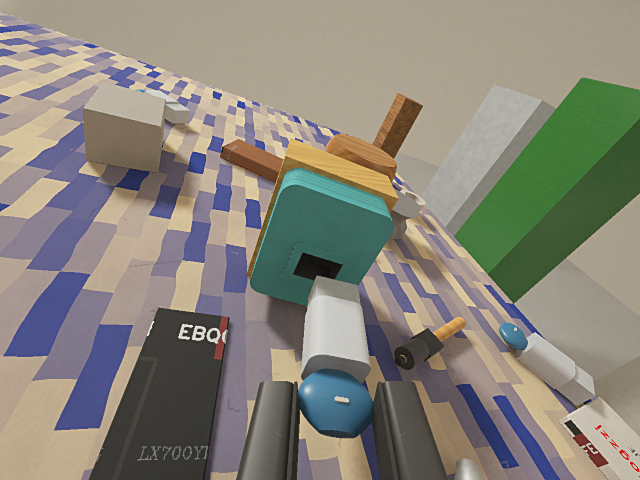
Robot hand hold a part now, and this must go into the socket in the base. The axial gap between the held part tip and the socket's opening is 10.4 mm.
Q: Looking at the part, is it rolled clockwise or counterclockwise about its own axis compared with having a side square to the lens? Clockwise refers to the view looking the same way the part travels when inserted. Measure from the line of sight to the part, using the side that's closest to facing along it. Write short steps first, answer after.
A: Across its tip, its midline runs from (313, 285) to (351, 294)
Square to the camera, that would run from (312, 290) to (352, 289)
So it's rolled about 20° clockwise
So: clockwise
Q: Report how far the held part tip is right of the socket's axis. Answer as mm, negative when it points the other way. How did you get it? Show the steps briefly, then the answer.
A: Tip at (332, 290), socket at (317, 269)
Gap along the axis ≈ 10.4 mm
Pushed straight in, it lands at (331, 273)
Its miss has a component of 14.2 px right
Scale that way ≈ 2.22 px/mm
Offset = 14.2 / 2.22 = 6.4 mm
So: 6.4
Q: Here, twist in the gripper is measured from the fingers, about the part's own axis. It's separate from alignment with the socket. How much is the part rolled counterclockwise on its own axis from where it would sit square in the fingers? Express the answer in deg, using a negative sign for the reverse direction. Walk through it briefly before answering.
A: Across its tip, its midline runs from (313, 285) to (351, 294)
Square in the fingers, that would run from (312, 290) to (352, 290)
So it's rolled about 17° clockwise
So: -17
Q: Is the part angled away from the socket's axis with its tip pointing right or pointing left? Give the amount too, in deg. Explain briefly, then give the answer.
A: Tip at (332, 290)
50 mm back along its center line: (336, 417)
If it were straight, that would be at (338, 418)
The difference has a component of 1.8 px left
At about 3.59 px/mm, that's 1.8 / 3.59 = 0.5 mm
Its tail end leans asin(0.5 / 50) = 1° that way, so its tip points right
So: 1 degree right
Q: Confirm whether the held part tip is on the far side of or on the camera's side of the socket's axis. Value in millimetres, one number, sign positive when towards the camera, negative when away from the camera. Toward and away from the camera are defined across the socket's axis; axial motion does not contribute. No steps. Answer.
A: -2.6
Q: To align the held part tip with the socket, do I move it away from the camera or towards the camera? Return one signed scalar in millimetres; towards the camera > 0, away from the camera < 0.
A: 2.6
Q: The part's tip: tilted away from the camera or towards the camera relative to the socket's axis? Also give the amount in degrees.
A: 1 degree away
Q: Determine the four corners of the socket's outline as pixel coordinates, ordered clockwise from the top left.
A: (303, 253), (342, 265), (330, 284), (293, 274)
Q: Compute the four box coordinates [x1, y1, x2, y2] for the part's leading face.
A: [309, 275, 356, 304]
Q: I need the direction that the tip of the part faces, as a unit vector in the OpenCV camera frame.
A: [0.01, -0.56, 0.83]
